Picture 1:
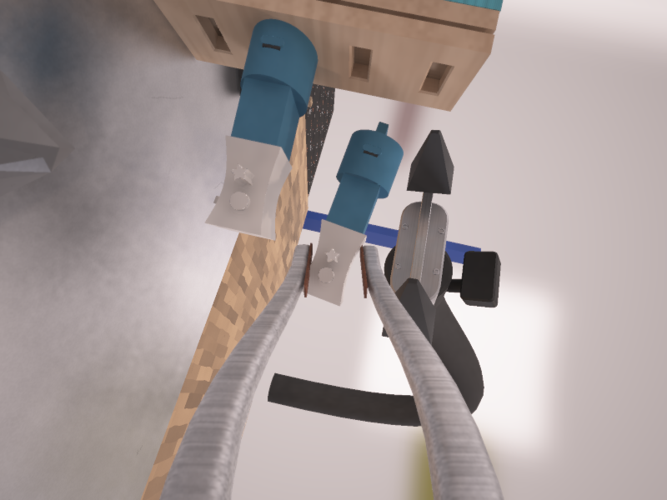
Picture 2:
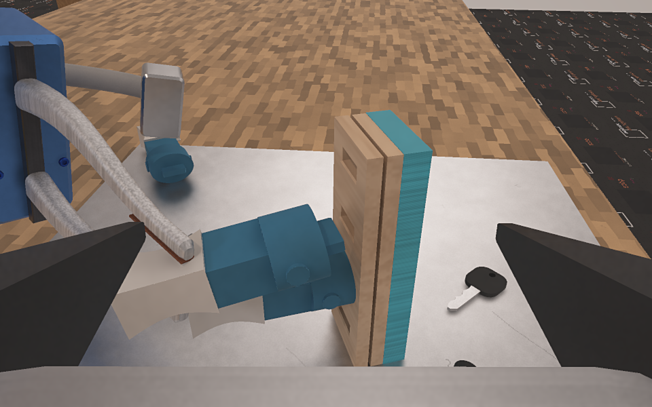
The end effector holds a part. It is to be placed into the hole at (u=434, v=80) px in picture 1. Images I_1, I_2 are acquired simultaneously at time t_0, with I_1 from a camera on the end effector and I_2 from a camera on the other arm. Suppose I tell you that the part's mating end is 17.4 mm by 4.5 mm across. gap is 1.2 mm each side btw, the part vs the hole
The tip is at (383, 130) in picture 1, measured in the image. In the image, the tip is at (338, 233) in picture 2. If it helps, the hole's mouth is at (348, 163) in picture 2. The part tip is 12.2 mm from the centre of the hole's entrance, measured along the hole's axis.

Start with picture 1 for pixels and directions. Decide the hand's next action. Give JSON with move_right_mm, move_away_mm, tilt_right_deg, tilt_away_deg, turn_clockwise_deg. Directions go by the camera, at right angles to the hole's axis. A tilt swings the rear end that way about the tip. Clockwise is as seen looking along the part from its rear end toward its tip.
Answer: {"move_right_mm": 16.4, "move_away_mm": -25.3, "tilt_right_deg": 8, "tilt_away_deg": 1, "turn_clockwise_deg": 3}

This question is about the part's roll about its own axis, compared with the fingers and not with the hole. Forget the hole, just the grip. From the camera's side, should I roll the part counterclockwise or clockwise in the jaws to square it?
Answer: clockwise

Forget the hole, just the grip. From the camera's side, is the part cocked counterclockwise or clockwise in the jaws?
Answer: counterclockwise

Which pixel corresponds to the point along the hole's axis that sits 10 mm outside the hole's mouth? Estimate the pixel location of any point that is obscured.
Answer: (429, 105)

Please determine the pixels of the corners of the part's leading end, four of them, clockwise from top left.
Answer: (379, 121), (388, 124), (386, 139), (377, 136)

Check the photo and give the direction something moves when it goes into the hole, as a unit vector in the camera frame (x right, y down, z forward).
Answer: [0.22, -0.98, 0.03]

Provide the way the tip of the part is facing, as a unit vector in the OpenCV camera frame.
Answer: [0.35, -0.94, 0.03]

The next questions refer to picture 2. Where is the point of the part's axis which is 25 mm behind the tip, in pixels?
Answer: (274, 251)

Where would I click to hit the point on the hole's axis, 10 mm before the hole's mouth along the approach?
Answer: (324, 167)

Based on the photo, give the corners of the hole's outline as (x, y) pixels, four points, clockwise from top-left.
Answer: (341, 146), (356, 167), (355, 182), (340, 160)

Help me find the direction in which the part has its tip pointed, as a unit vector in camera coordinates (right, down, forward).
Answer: [0.95, -0.26, 0.16]

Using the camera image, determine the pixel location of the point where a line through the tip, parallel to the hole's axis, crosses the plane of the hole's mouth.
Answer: (368, 228)

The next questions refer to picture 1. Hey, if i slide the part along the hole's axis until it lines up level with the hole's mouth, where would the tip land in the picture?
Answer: (388, 105)

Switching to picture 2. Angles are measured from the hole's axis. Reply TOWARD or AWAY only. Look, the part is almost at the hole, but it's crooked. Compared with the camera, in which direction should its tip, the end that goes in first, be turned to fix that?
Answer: AWAY
